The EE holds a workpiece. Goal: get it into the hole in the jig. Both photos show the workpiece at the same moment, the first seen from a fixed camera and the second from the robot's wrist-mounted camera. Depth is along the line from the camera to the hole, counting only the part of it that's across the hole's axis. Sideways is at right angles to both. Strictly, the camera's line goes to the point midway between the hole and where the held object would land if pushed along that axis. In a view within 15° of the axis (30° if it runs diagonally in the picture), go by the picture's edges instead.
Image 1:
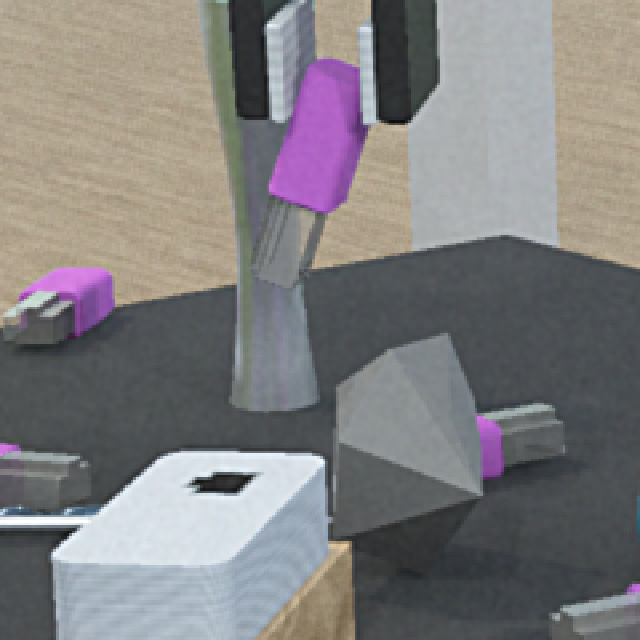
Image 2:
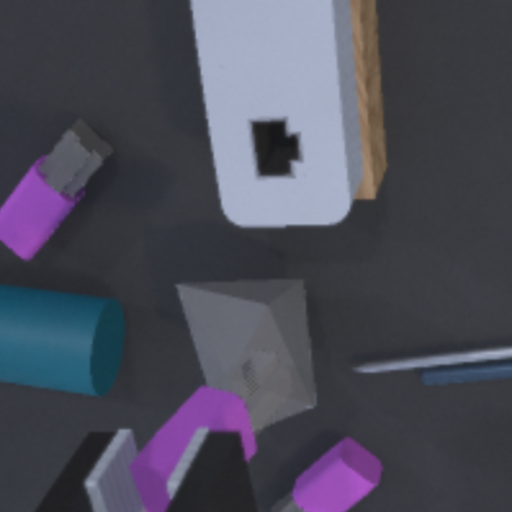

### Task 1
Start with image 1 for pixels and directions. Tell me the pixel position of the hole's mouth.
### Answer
(226, 483)
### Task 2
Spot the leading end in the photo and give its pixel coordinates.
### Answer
(281, 277)
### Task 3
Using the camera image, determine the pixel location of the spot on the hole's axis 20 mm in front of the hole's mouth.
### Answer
(219, 365)
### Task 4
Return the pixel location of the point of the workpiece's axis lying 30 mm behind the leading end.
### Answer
(332, 116)
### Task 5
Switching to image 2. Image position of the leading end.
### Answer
(269, 373)
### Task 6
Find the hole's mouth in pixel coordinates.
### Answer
(271, 148)
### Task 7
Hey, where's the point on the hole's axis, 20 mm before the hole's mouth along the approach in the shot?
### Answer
(245, 190)
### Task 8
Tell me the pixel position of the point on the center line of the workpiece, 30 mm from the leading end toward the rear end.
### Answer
(184, 468)
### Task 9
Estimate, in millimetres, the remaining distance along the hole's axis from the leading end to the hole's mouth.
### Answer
26 mm
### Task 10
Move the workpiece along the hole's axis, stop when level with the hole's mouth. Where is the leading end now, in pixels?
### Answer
(296, 305)
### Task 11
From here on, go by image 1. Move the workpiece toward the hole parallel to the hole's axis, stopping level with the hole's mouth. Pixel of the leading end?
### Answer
(288, 421)
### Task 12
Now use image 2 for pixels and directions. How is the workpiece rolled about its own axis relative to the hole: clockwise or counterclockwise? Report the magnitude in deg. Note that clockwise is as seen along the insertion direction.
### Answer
counterclockwise, 1 degree
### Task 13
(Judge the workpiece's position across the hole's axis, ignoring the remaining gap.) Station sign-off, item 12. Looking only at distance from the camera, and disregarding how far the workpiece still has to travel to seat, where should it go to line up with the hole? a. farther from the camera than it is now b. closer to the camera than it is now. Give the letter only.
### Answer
b
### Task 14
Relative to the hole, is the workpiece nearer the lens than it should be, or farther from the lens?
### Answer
Farther
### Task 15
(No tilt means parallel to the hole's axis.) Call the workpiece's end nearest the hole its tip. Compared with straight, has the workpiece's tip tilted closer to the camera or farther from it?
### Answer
Closer to the camera.
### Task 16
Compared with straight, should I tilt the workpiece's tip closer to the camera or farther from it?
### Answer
Farther from the camera.
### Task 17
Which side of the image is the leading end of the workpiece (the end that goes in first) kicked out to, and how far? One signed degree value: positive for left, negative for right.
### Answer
-16°
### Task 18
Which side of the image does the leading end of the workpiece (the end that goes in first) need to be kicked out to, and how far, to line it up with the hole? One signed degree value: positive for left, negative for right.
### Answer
16°
